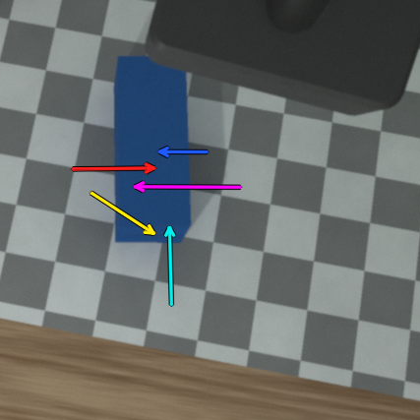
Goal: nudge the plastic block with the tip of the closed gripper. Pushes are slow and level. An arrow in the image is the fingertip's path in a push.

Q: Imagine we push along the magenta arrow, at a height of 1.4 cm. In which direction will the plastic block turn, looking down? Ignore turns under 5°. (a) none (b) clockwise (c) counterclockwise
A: b
